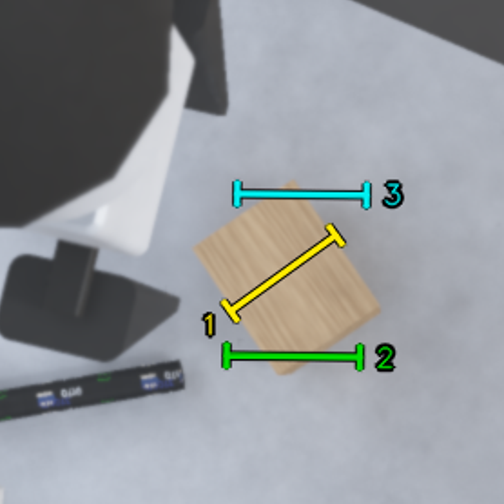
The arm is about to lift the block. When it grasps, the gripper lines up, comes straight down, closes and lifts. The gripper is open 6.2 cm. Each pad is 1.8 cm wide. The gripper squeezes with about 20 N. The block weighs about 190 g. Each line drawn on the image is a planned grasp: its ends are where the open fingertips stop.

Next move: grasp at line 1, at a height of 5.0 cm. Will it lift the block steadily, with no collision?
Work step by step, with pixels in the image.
Open fingertips: [230, 311] and [335, 235]
Way in: clear.
The fingers overlap it by 3.2 cm from their tips.
Width at the pads: 5.6 cm
Once gripped, the pads press on it head-on.
Weight: about 190 g
Center of mass: [291, 282], 0.5 cm horizontally from the middle of where it's gripped
The pads can hold that.
Answer: Yes
